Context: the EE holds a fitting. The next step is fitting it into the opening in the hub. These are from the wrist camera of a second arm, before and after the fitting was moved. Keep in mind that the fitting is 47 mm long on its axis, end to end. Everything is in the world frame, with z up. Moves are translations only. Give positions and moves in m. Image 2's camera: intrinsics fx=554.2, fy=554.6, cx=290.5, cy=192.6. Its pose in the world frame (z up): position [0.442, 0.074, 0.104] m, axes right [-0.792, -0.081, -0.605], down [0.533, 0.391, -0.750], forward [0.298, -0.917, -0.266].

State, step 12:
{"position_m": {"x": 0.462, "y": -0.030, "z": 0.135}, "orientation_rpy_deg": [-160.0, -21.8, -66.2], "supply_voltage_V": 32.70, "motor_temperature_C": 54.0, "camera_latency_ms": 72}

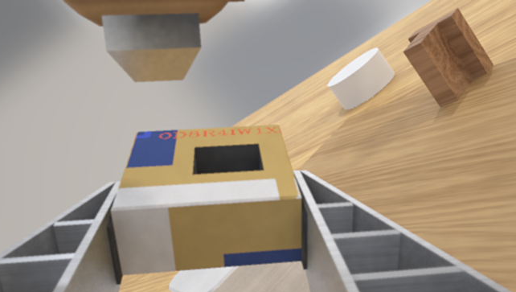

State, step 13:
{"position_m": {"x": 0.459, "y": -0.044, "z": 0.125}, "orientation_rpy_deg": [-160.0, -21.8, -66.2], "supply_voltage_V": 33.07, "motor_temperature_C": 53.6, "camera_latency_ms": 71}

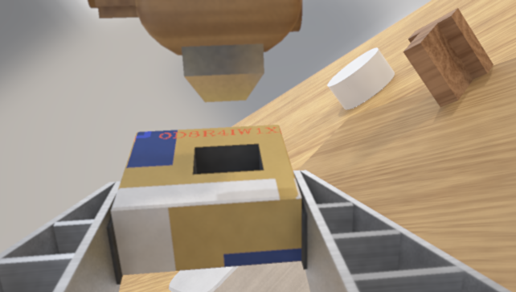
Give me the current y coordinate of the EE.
-0.044

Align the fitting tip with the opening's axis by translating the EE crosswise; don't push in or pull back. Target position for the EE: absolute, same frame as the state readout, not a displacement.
{"x": 0.460, "y": -0.050, "z": 0.126}

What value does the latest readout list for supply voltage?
33.07 V
